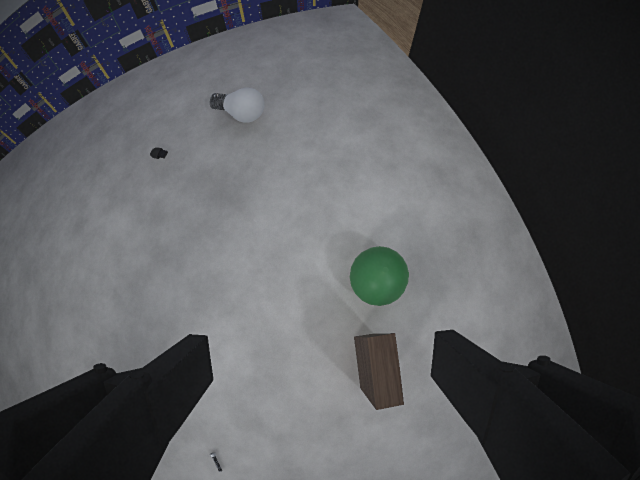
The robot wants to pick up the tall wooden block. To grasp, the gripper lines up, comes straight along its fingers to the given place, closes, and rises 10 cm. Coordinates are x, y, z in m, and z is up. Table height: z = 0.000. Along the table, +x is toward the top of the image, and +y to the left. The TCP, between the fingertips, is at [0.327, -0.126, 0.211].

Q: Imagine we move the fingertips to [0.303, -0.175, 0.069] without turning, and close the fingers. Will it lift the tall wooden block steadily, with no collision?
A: Yes.

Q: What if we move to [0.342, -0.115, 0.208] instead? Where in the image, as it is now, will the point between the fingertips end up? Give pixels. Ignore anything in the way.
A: [296, 327]

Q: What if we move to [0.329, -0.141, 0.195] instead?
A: [353, 355]

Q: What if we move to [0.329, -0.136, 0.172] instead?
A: [340, 351]

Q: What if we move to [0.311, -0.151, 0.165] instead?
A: [365, 380]
